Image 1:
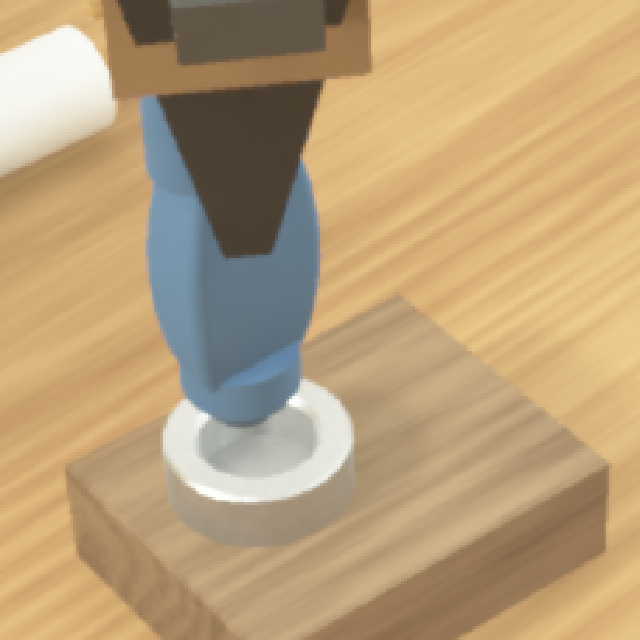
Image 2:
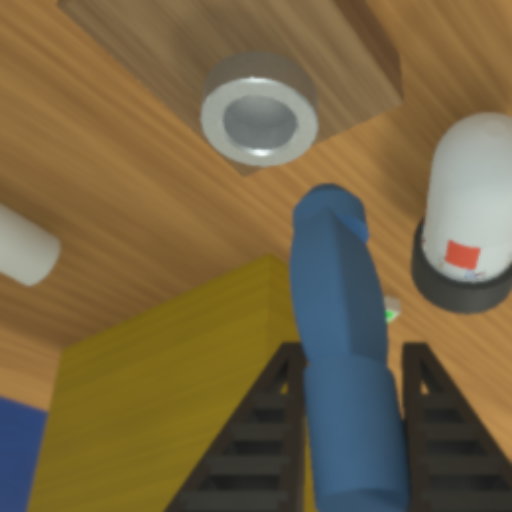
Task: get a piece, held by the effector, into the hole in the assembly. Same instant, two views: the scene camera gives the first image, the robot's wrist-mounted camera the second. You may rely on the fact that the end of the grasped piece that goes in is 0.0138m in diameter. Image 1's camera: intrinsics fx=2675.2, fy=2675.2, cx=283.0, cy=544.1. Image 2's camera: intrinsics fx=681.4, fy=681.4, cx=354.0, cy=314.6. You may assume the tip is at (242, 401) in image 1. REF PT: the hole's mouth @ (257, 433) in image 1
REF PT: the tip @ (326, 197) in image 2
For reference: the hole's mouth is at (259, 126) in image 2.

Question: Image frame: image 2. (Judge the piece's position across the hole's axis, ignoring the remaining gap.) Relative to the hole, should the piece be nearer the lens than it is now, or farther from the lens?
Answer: Nearer
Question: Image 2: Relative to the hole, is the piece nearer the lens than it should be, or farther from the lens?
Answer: Farther
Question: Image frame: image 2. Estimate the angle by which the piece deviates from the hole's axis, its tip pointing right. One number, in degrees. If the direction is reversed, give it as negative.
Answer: -5
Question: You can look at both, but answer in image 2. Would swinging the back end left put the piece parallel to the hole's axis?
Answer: yes
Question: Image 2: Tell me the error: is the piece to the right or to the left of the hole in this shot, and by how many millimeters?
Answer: To the right, 13.4 millimeters
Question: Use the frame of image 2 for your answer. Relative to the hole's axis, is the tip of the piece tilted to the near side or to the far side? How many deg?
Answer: far side, 1°
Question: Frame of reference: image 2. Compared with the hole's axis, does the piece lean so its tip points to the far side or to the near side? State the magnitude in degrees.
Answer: far side, 1°
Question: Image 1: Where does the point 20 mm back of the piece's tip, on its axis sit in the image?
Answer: (235, 276)
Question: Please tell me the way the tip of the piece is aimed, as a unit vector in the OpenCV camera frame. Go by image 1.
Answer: [0.03, 0.64, 0.77]
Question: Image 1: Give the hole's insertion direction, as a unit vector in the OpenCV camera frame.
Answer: [0.05, 0.71, 0.71]
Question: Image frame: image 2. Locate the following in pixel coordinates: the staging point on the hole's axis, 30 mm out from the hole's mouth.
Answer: (252, 247)
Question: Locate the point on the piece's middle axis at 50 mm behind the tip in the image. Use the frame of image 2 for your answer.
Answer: (358, 444)
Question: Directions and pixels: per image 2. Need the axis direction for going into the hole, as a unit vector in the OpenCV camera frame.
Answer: [-0.03, -0.86, 0.51]
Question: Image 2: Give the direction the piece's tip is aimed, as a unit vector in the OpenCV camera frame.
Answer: [-0.12, -0.85, 0.52]
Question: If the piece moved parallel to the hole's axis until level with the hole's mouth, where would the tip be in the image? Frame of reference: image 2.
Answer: (325, 132)
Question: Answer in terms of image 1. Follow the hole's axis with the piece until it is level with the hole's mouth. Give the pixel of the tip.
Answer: (250, 509)
